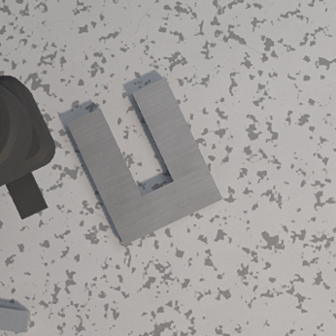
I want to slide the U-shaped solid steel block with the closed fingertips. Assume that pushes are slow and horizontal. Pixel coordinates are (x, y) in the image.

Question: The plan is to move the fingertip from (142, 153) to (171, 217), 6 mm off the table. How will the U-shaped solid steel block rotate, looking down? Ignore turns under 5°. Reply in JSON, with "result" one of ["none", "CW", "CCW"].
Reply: {"result": "none"}

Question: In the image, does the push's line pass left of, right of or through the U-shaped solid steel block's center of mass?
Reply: Through it

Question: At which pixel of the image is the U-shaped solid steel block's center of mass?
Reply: (147, 166)
